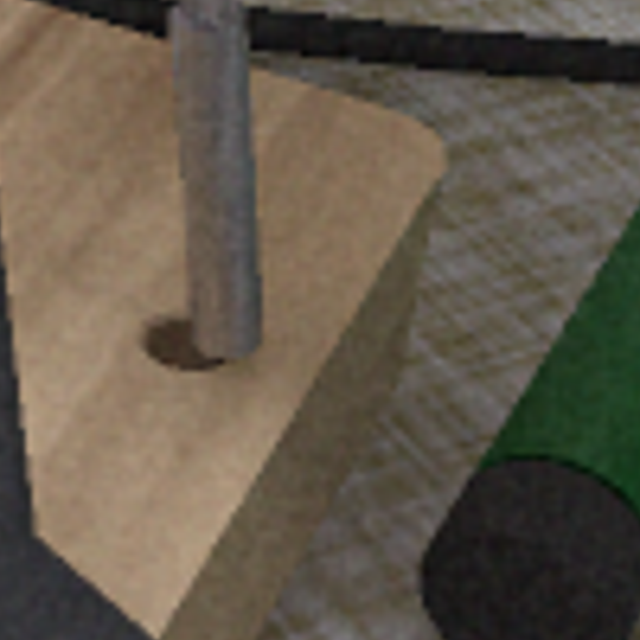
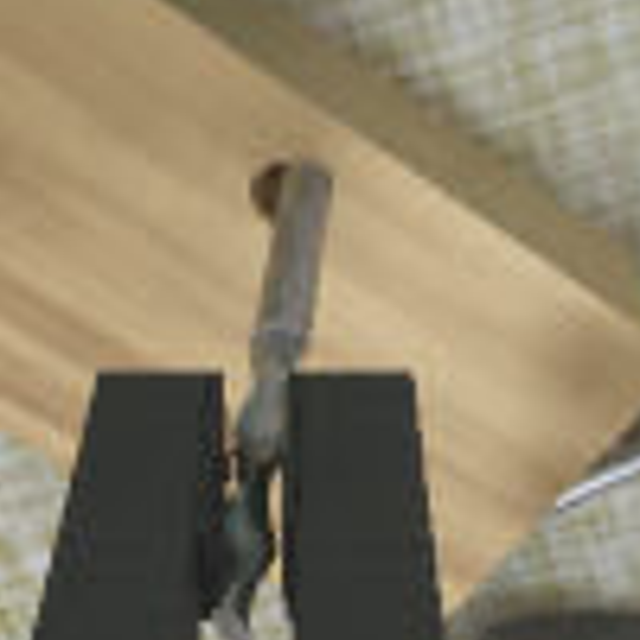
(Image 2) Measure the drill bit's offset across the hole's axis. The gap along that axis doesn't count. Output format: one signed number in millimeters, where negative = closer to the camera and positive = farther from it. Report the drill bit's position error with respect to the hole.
-2.7
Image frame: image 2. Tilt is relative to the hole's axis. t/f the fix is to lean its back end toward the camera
true
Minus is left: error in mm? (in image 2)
2.9 mm
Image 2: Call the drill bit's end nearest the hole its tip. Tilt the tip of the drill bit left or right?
Left
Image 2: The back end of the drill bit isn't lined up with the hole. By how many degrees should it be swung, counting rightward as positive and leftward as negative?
+3°
